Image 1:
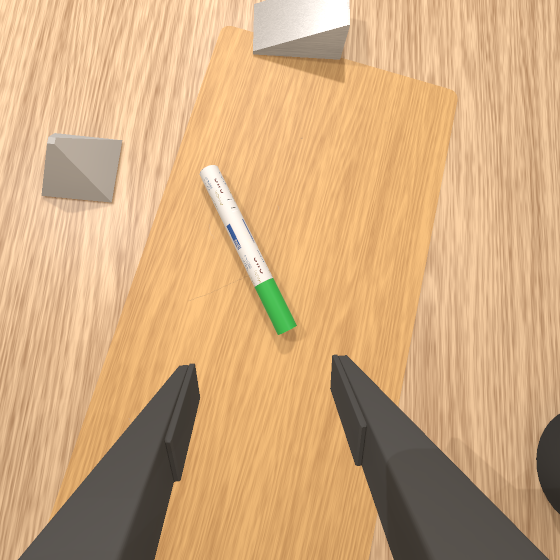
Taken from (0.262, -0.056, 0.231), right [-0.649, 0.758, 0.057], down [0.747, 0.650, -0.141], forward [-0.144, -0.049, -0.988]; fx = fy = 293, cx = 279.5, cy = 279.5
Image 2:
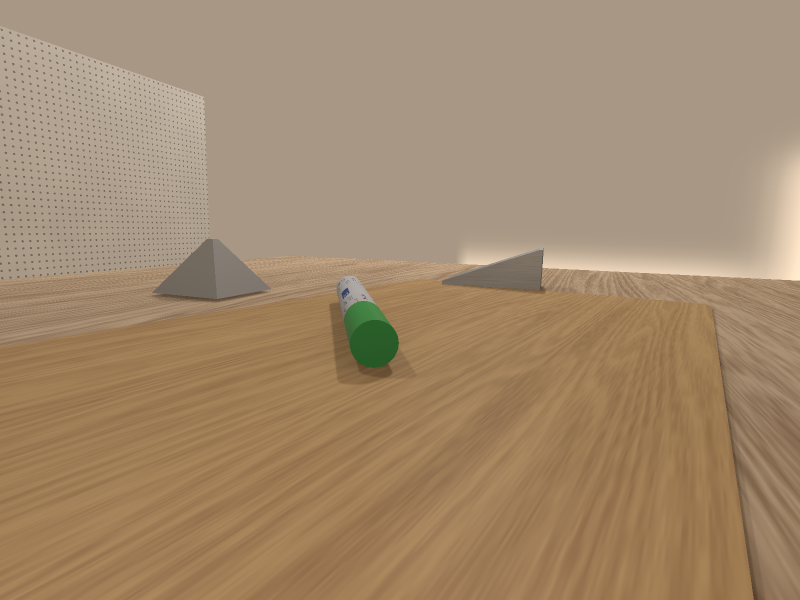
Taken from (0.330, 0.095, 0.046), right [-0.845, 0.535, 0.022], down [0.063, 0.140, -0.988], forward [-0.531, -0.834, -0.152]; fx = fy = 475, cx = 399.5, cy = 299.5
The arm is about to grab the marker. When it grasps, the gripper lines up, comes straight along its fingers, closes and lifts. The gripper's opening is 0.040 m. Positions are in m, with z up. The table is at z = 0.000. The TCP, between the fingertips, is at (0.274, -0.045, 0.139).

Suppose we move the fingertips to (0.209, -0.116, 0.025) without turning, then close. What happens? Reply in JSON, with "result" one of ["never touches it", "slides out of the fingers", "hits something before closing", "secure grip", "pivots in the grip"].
{"result": "never touches it"}

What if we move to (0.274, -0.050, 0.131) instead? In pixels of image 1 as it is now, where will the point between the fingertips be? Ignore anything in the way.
(252, 360)

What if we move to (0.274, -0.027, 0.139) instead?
(309, 414)

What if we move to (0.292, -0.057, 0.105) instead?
(213, 376)
